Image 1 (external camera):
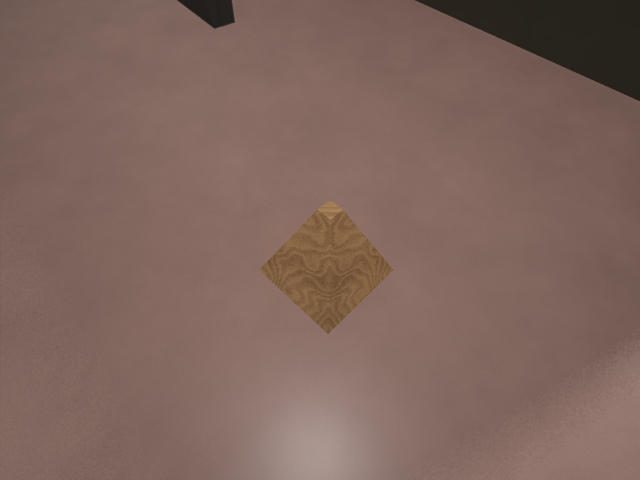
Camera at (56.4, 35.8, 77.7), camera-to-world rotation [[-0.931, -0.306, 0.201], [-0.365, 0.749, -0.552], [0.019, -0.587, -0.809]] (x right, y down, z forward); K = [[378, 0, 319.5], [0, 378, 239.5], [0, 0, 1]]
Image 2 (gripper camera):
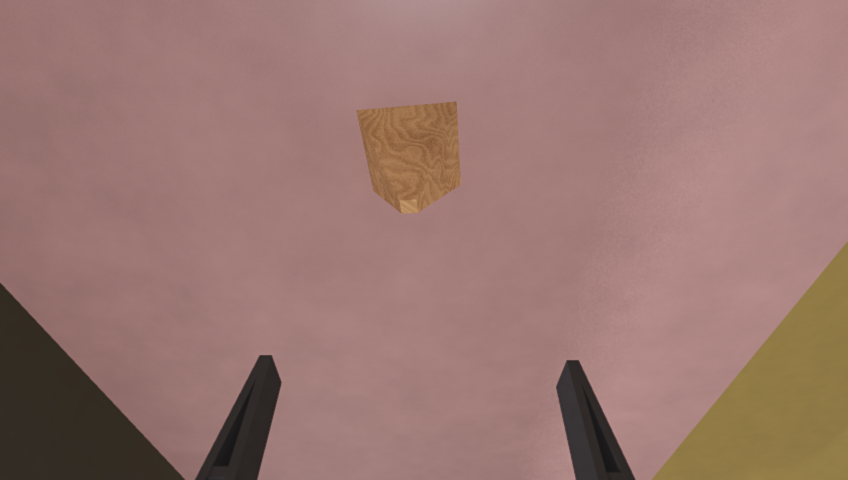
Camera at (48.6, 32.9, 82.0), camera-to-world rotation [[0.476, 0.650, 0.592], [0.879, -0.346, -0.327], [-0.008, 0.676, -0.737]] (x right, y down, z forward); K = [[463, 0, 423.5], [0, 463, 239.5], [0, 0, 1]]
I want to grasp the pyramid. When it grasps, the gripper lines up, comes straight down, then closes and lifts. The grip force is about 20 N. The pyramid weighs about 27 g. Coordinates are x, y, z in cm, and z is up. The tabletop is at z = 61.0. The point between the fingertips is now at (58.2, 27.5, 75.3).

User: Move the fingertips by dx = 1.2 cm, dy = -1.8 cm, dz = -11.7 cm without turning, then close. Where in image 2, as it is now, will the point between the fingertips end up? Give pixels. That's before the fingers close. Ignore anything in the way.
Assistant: (403, 177)

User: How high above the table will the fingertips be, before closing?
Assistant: 2.6 cm

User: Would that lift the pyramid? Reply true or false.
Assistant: true

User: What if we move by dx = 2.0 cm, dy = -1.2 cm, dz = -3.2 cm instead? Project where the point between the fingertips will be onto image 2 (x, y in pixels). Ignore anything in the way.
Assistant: (416, 327)

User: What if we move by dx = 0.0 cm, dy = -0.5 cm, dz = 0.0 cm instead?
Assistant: (403, 376)

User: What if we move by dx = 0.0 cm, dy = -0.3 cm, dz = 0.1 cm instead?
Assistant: (410, 379)

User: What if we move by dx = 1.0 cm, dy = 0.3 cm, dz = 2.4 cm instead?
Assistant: (449, 478)

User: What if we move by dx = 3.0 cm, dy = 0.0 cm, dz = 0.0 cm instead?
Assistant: (466, 418)

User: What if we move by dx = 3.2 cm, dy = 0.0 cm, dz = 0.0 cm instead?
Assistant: (469, 421)

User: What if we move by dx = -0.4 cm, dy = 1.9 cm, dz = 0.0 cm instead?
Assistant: (478, 345)

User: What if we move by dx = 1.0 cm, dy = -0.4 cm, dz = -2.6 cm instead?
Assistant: (424, 319)
